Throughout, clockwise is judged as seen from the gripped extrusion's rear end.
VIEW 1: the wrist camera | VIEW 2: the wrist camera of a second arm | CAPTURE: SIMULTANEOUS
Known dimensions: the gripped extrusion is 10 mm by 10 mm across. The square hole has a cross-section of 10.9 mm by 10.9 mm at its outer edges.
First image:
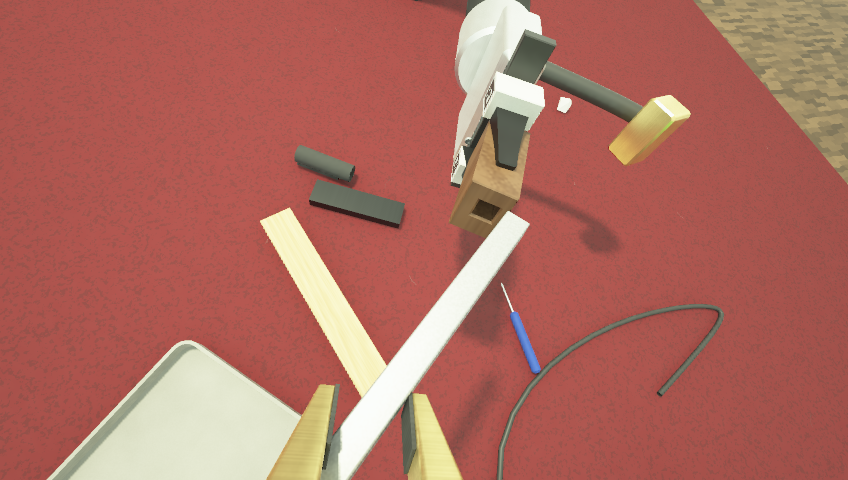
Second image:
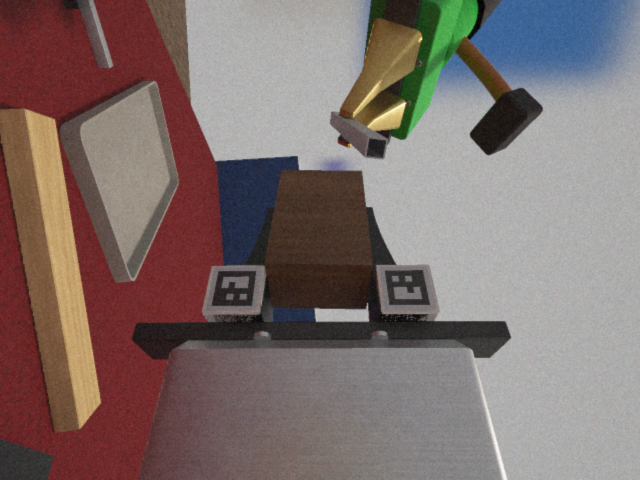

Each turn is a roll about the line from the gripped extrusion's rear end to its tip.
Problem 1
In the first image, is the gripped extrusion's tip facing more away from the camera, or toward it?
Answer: Away
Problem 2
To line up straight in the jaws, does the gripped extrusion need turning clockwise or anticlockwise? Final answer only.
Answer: Clockwise
